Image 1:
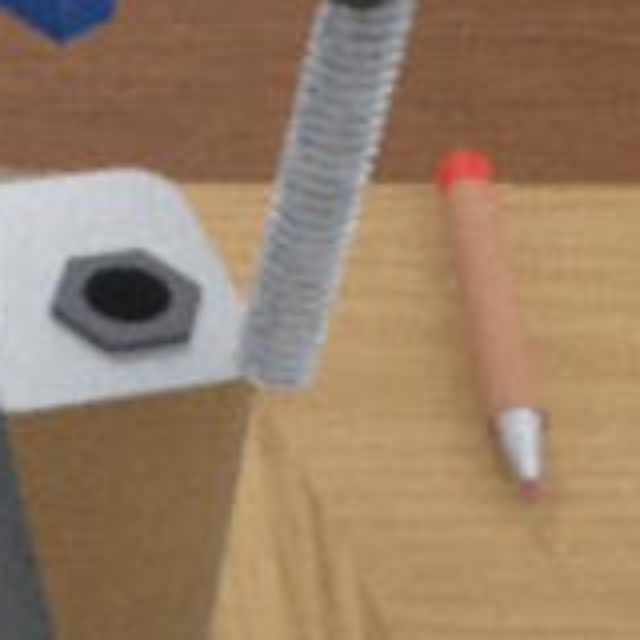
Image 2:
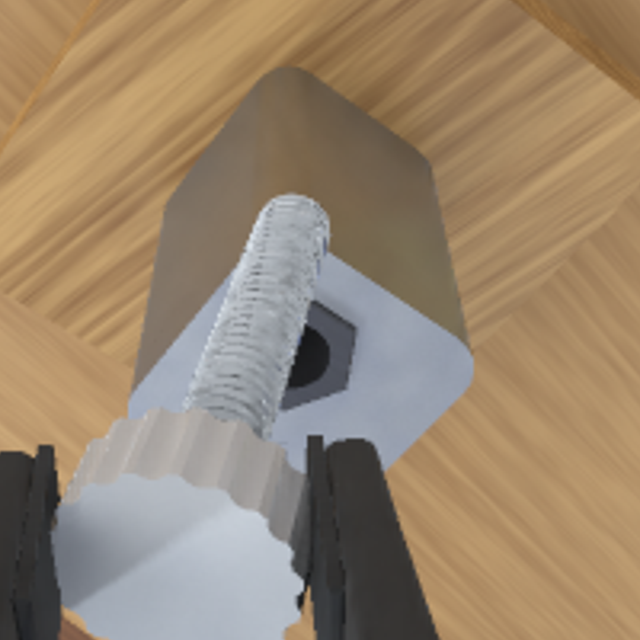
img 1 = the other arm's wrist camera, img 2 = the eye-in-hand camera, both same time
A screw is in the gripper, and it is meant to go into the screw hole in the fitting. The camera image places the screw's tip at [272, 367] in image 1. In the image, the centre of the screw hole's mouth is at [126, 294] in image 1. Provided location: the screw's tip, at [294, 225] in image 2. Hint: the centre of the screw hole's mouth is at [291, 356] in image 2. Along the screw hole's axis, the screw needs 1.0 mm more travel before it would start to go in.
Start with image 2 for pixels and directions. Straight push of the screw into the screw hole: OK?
No. Tilt the screw's tail end 9 degrees right, pivoting on its leading end. Shift the screw 0.6 mm left and 25.2 mm to the far side. Then guide it straight in.
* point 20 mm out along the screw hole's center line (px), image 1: [140, 188]
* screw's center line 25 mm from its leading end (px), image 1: [311, 217]
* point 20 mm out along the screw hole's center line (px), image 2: [291, 425]
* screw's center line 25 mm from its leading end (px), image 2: [266, 307]
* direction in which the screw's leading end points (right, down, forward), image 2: [0.20, -0.57, 0.79]
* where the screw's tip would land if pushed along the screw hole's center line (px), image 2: [294, 222]
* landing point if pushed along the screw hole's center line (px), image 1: [271, 372]
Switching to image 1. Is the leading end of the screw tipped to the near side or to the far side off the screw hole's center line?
near side
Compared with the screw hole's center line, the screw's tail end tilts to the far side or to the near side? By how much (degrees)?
9 degrees to the far side
